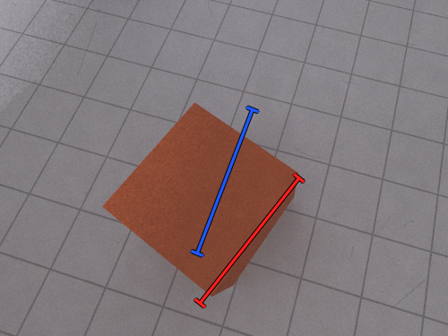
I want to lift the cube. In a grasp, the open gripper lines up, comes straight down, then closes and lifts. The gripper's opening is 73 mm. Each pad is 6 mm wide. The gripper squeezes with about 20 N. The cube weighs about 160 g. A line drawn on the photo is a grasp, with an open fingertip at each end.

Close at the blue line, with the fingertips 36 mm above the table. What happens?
A finger hits the cube on the way in.
